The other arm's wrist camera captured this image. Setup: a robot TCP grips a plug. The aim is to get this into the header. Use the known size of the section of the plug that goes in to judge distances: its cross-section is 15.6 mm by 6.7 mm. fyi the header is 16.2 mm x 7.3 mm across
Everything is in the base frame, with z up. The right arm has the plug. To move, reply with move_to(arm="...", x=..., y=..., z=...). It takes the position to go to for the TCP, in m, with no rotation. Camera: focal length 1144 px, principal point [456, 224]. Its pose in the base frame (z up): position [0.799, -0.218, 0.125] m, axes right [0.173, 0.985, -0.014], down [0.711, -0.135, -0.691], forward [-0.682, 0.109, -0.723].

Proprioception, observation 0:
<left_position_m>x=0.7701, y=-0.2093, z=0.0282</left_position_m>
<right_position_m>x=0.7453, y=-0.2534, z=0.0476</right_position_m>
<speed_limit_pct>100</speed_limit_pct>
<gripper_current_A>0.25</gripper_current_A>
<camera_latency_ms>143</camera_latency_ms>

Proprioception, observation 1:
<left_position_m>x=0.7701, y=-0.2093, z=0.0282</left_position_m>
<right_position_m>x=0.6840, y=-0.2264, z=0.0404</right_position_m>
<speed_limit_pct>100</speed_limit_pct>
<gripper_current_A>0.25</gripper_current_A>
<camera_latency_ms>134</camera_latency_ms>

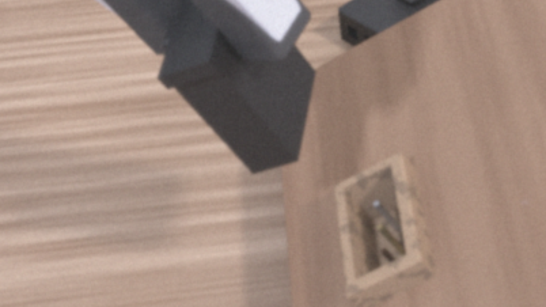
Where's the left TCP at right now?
x=0.7701, y=-0.2093, z=0.0282
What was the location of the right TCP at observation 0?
x=0.7453, y=-0.2534, z=0.0476
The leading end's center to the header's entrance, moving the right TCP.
move_to(arm="right", x=0.6959, y=-0.2172, z=0.0329)
